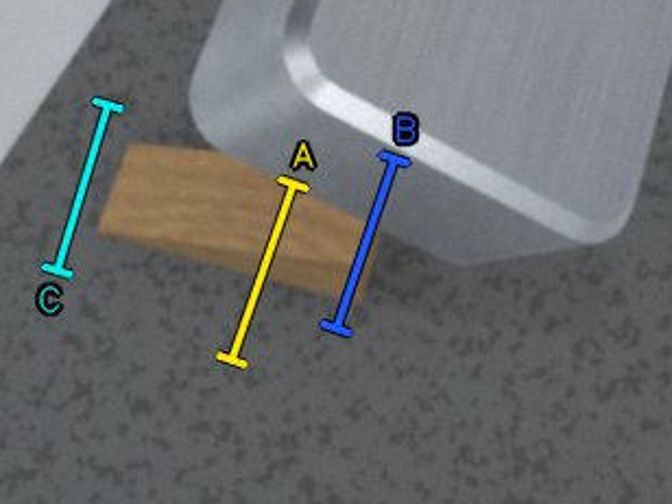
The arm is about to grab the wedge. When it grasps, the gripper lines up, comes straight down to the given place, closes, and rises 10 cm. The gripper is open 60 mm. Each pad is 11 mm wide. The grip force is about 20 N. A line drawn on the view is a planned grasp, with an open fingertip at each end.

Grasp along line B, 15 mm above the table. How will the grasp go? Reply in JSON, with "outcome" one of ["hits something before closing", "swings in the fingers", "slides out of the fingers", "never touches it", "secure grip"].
{"outcome": "secure grip"}
